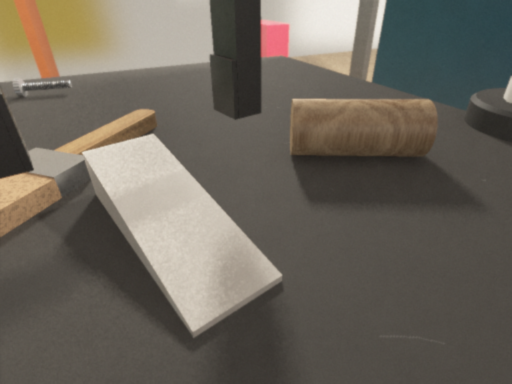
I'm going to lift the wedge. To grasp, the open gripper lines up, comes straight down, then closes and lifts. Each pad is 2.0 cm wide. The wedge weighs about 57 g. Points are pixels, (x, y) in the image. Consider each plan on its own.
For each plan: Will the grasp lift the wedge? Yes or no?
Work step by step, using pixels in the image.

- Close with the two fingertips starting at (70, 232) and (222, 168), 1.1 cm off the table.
Way in: clear.
The fingers overlap it by 0.9 cm from their tips.
Width at the pads: 3.9 cm
Once gripped, the pads press on it about 5° from head-on.
Weight: about 57 g
Center of mass: (156, 200), 0.1 cm horizontally from the middle of where it's gripped
The pads can hold that.
Answer: Yes

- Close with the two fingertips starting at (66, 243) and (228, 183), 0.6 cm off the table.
Way in: clear.
The fingers overlap it by 1.4 cm from their tips.
Width at the pads: 3.8 cm
Once gripped, the pads press on it head-on.
Weight: about 57 g
Center of mass: (156, 200), 0.3 cm horizontally from the middle of where it's gripped
The pads can hold that.
Answer: Yes

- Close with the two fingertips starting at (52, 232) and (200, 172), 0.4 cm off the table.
Way in: clear.
The fingers overlap it by 2.0 cm from their tips.
Width at the pads: 3.9 cm
Once gripped, the pads press on it head-on.
Weight: about 57 g
Center of mass: (156, 200), 1.8 cm horizontally from the middle of where it's gripped
The pads can hold that.
Answer: Yes

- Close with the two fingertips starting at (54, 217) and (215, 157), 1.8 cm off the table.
Way in: clear.
The fingers overlap it by 0.3 cm from their tips.
Width at the pads: 3.8 cm
Once gripped, the pads press on it about 10° from head-on.
Weight: about 57 g
Center of mass: (156, 200), 0.8 cm horizontally from the middle of where it's gripped
The pads can hold that.
Answer: Yes

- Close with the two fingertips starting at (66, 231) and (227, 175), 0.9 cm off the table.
Way in: clear.
The fingers overlap it by 1.1 cm from their tips.
Width at the pads: 3.8 cm
Once gripped, the pads press on it head-on.
Weight: about 57 g
Center of mass: (156, 200), 0.1 cm horizontally from the middle of where it's gripped
The pads can hold that.
Answer: Yes

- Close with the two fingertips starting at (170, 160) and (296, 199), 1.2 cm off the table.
Way in: a finger hits the wedge at (152, 136).
Answer: No
